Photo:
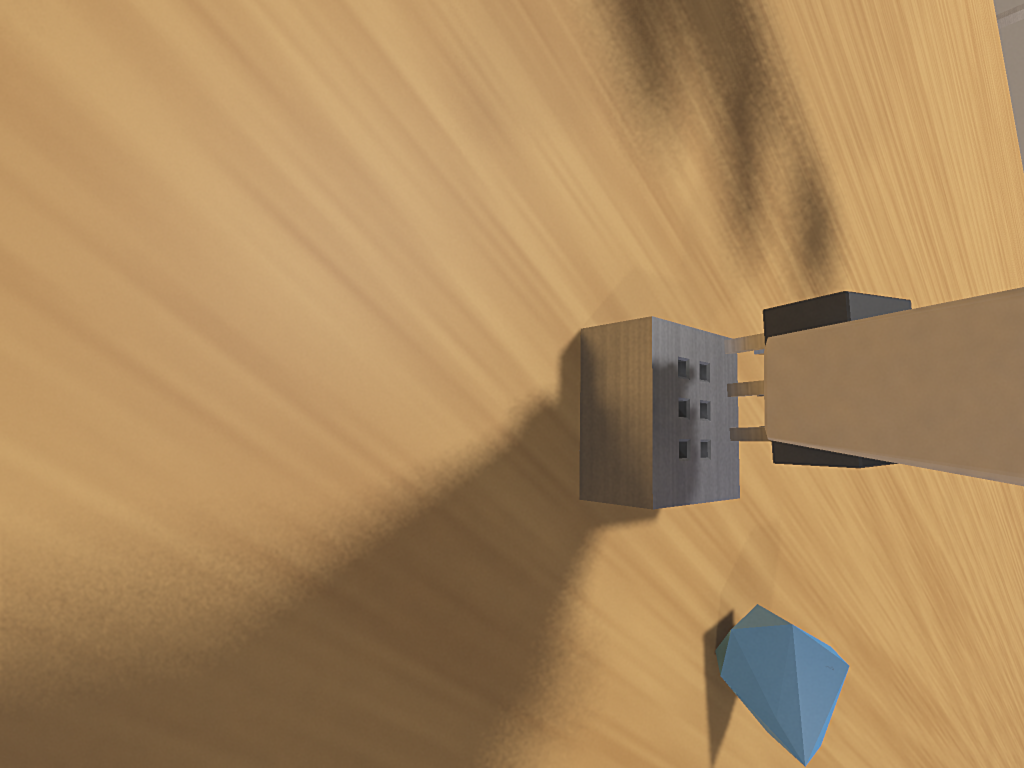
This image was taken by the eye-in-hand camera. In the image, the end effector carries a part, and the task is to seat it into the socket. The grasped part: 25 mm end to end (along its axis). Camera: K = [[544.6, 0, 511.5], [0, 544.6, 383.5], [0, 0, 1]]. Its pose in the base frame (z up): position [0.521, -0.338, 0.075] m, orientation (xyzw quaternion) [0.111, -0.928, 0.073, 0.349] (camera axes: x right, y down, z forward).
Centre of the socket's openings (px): (695, 409)
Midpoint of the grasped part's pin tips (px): (746, 390)
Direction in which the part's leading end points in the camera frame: [-0.47, 0.08, 0.88]
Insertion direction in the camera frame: [-0.66, 0.06, 0.75]
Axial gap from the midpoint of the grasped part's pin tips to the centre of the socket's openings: 10.6 mm
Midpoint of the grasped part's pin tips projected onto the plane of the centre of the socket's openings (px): (694, 392)
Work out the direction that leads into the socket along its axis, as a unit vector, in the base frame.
[0.00, 0.00, -1.00]
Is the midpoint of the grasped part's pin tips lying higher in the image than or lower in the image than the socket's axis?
Higher
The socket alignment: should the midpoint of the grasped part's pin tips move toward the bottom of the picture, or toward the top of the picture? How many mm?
3.4 mm down
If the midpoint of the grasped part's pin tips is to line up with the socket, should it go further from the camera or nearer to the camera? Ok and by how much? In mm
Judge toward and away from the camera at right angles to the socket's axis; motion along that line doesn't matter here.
0.2 mm nearer
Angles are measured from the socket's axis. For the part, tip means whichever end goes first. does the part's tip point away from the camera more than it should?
yes
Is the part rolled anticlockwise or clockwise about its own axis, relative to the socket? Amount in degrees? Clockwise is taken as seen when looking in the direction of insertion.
3° anticlockwise
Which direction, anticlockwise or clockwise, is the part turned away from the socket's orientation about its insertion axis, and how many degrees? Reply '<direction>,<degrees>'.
anticlockwise,3
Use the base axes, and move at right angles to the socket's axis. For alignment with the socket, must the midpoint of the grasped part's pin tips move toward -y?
No
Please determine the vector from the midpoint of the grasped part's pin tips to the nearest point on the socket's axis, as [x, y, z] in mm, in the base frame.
[-0.7, 3.3, 0.0]
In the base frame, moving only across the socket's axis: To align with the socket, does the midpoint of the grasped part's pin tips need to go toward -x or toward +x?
-x
